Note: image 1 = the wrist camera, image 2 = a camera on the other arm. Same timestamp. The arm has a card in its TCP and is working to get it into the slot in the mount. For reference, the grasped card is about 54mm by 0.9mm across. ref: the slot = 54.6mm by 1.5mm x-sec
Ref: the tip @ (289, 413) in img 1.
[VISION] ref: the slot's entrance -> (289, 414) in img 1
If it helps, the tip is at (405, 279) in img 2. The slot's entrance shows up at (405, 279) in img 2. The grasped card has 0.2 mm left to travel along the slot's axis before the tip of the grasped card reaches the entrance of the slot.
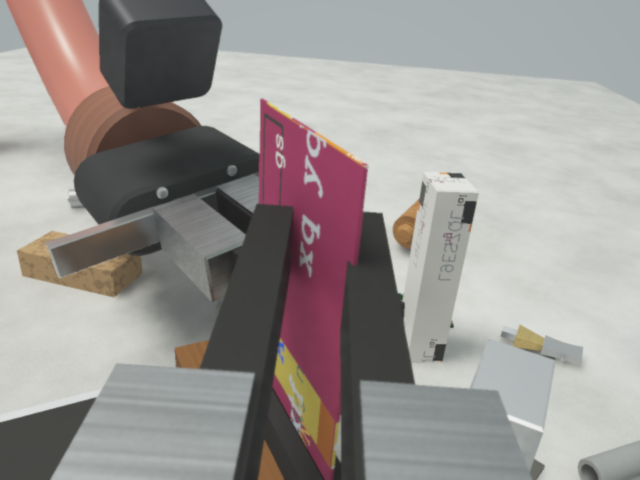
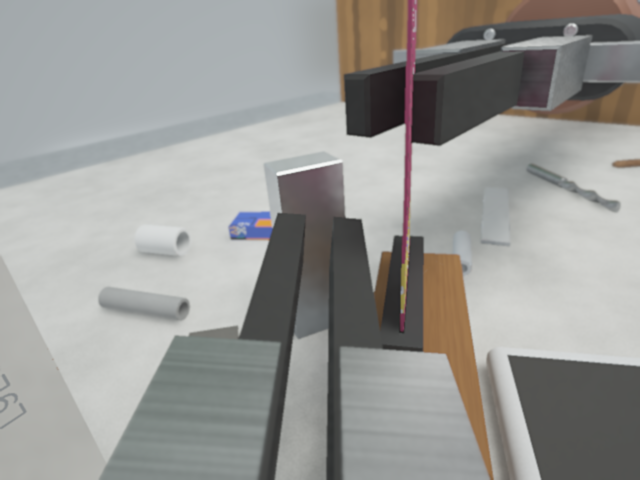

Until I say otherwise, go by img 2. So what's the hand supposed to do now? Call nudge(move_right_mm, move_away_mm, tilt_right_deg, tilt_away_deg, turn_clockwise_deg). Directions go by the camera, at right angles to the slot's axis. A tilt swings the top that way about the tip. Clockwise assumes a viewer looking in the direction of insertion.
nudge(-0.1, 0.0, 0, 0, 0)

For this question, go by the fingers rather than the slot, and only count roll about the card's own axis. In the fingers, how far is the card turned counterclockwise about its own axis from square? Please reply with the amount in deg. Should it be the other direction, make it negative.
+28
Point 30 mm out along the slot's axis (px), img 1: (293, 331)
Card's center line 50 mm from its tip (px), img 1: (297, 266)
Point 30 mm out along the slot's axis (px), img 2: (407, 196)
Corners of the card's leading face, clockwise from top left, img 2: (407, 243), (409, 243), (403, 328), (400, 328)
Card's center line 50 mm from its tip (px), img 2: (409, 129)
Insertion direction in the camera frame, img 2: [0.07, 0.88, 0.46]
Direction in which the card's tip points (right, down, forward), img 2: [0.07, 0.88, 0.46]
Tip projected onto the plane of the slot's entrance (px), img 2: (405, 279)
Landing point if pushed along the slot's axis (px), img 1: (288, 414)
